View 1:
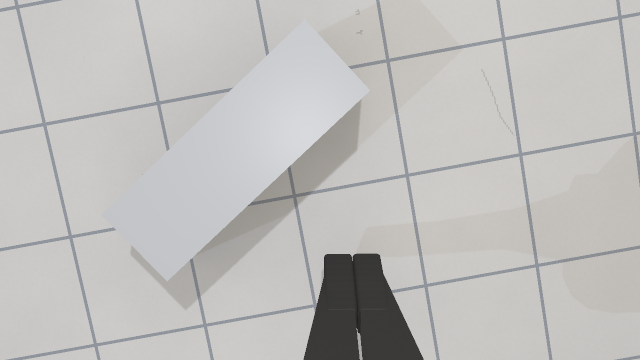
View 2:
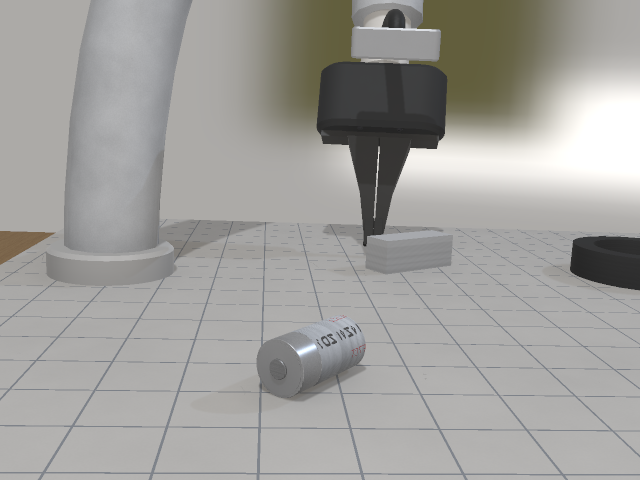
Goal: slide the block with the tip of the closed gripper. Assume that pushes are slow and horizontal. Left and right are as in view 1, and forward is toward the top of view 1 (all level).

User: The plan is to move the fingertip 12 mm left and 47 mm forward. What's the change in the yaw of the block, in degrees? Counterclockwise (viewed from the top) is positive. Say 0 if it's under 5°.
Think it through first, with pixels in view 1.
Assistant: The push goes from (351, 264) to (312, 105).
In view 1, it goes mostly up.
The center of mass is at (241, 151).
The push's line passes right of the center of mass.
Pushing up, right of the center of mass, turns it counterclockwise.
Answer: 21

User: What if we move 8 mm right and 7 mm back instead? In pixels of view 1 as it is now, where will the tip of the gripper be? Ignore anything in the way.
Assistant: (379, 286)

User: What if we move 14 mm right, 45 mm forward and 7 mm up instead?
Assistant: (404, 109)
